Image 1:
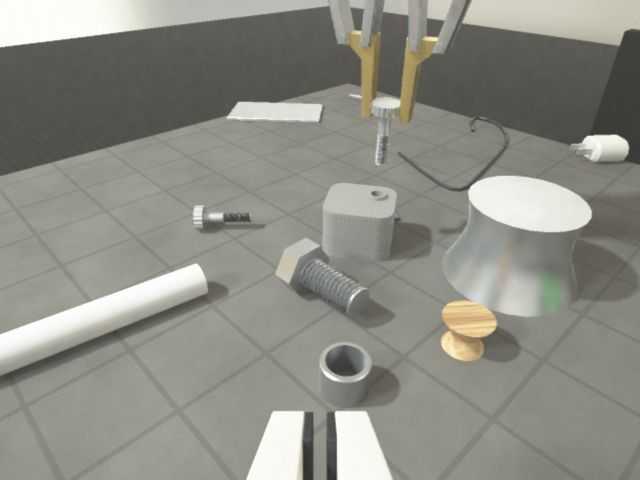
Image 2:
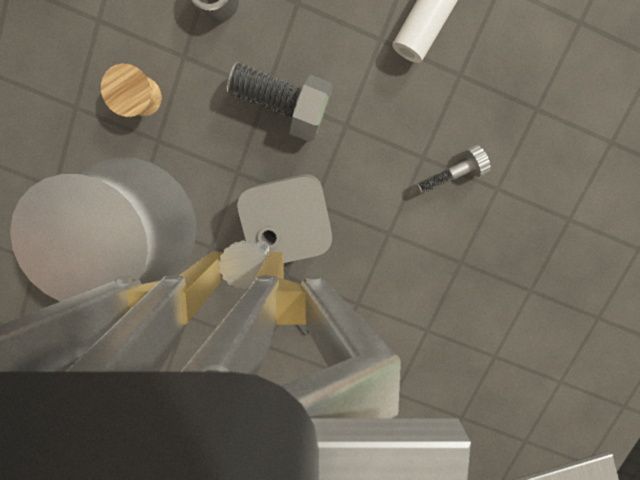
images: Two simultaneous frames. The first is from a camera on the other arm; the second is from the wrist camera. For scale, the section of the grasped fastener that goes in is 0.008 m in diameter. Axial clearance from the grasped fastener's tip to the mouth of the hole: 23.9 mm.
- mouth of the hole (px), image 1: (377, 193)
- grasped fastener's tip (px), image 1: (380, 162)
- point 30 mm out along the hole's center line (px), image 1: (380, 154)
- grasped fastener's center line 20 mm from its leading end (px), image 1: (383, 135)
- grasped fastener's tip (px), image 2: (261, 248)
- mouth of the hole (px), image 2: (268, 237)
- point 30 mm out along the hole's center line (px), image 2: (261, 249)
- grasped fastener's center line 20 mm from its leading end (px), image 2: (253, 255)
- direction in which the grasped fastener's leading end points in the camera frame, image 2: [0.04, -0.14, 0.99]
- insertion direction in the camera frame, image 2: [0.00, -0.21, 0.98]
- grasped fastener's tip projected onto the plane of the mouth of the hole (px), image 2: (268, 238)
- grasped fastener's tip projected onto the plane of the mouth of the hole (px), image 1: (378, 193)
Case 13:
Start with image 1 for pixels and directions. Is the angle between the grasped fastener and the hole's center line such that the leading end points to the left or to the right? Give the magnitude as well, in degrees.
1.1 deg left
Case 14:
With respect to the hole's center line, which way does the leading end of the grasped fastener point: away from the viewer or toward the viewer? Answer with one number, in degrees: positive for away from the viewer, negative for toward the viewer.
4.2
